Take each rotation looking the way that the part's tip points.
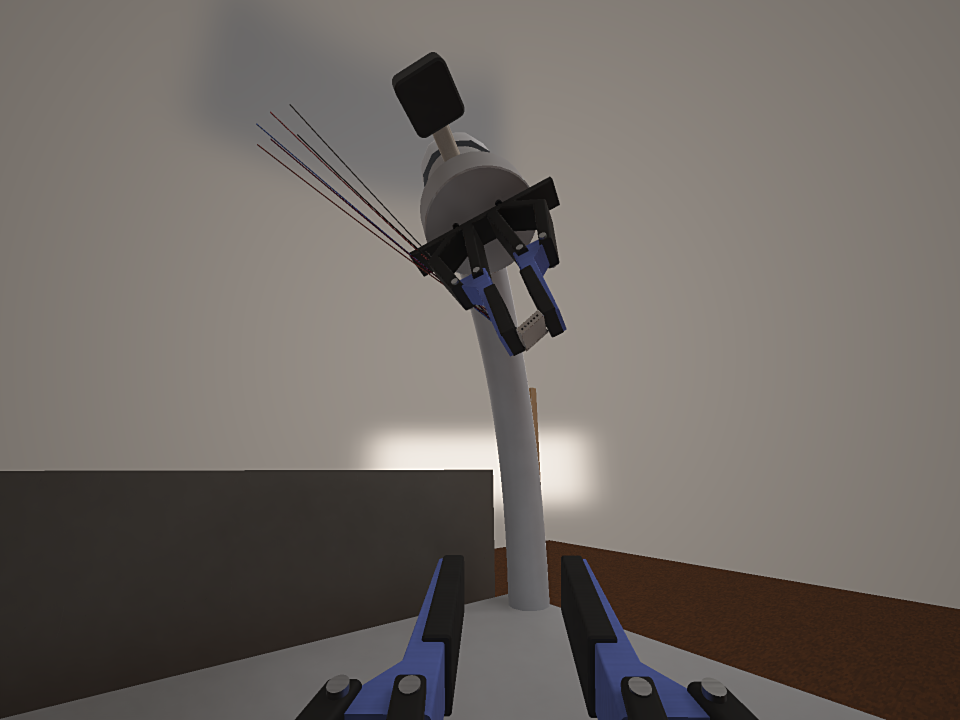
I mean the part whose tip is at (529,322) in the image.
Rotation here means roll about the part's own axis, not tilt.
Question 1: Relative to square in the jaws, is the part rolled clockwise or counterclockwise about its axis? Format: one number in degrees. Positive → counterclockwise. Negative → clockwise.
-19

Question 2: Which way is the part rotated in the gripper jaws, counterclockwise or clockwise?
Clockwise
